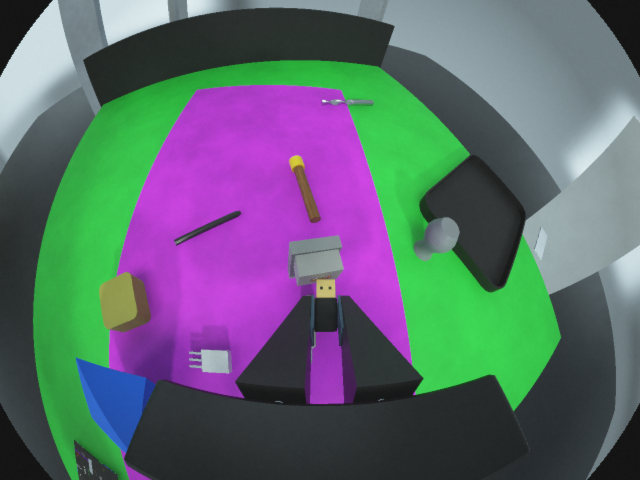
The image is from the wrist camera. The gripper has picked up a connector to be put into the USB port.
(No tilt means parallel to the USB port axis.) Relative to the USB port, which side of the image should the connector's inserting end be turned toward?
Left
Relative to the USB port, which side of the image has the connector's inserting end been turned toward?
Right
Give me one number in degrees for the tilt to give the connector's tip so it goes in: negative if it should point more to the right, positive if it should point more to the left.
+13°
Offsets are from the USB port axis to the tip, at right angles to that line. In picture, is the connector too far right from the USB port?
Yes
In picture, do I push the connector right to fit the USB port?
No
